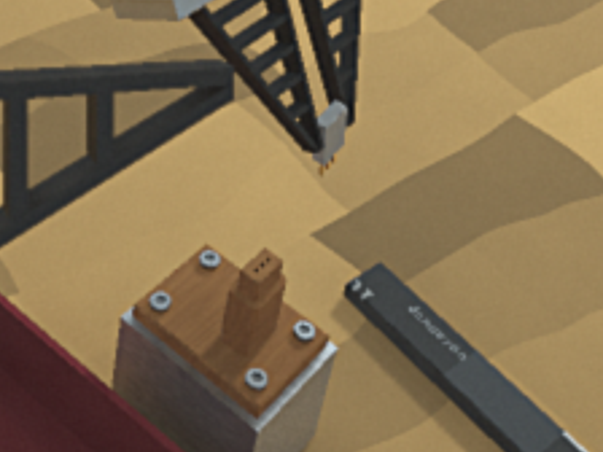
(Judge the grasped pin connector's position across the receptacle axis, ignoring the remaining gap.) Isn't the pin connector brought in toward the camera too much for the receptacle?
Yes

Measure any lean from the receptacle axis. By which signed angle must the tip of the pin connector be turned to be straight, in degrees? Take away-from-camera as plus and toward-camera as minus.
-13°

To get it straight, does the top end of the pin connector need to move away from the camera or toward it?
Away

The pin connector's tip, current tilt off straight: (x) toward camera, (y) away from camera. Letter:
y

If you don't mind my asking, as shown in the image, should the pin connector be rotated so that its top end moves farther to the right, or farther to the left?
Its top end should move 6° farther to the right.

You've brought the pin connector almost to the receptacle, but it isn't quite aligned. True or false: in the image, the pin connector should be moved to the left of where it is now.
True
